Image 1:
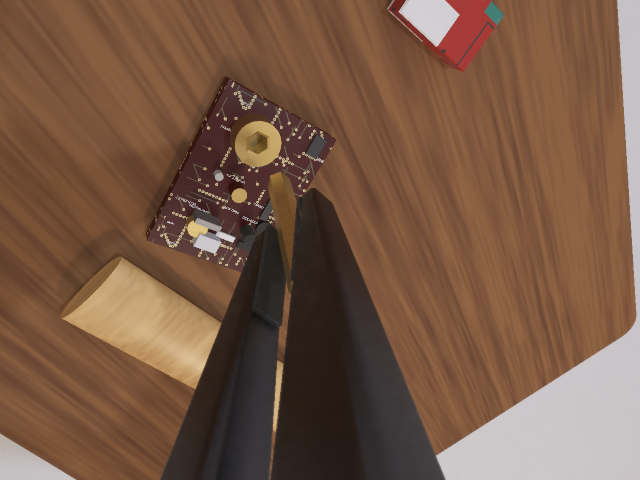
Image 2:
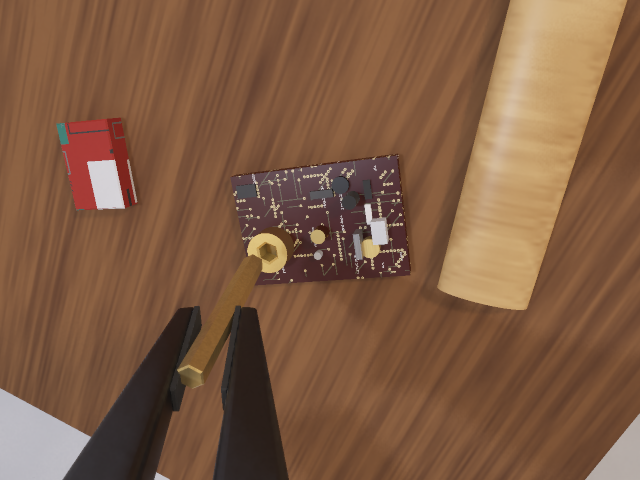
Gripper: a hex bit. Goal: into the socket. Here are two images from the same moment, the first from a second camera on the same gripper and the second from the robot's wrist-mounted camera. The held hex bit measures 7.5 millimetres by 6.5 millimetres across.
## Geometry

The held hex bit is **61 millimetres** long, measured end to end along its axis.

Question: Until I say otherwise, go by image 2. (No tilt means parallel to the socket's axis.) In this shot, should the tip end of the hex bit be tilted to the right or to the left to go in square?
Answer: It should be tilted to the right.
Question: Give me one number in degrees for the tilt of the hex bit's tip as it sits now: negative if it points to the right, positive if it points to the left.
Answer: +6°
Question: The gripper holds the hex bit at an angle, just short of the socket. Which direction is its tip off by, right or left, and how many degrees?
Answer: Left, 6 degrees
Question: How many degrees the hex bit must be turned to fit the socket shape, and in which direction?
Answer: 10° counterclockwise
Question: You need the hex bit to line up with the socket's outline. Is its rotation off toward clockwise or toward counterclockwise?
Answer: It's off toward clockwise.
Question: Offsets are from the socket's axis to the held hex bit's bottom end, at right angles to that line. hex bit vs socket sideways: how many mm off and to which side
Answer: 3 mm, right
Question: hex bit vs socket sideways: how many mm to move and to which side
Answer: 3 mm, left
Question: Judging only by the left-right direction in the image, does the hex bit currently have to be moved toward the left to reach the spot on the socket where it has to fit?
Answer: Yes
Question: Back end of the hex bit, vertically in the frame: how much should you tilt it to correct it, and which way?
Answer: 8°, up
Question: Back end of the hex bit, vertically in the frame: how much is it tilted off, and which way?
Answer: 8°, down
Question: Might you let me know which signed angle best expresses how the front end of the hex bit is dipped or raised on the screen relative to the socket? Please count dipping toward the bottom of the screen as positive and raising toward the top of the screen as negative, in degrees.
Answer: -8°
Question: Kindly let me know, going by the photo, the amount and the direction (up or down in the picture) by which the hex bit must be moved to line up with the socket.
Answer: Down, 4 mm
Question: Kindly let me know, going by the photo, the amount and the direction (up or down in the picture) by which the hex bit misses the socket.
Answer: Up, 4 mm
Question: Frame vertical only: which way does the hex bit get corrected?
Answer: Toward the bottom
